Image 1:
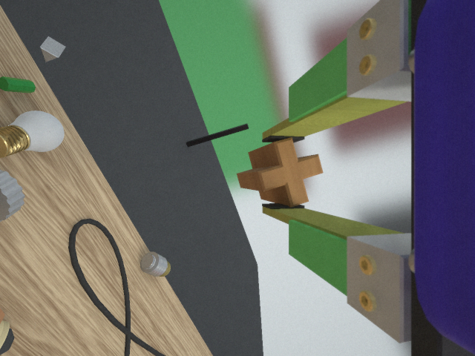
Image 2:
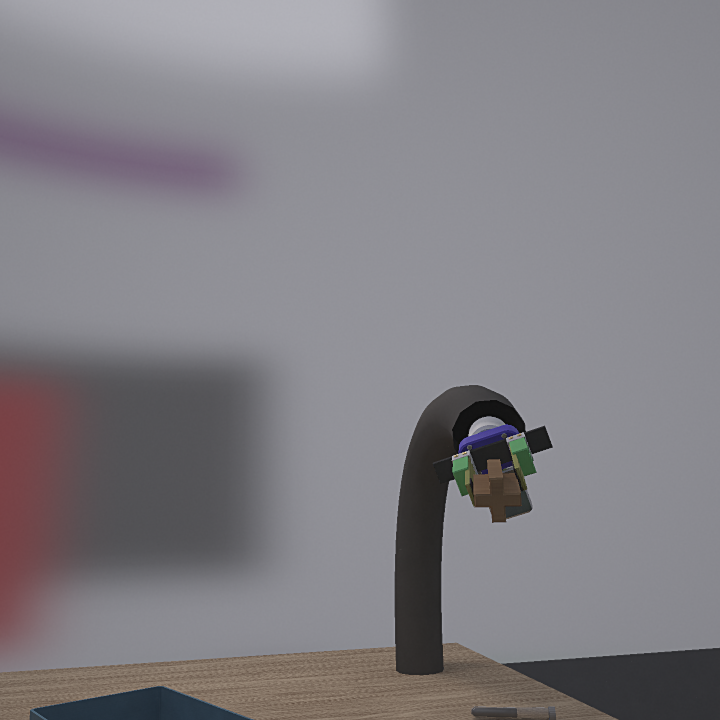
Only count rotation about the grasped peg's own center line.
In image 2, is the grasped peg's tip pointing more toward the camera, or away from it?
Toward
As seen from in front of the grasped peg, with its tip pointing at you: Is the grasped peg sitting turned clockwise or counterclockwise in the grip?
Clockwise
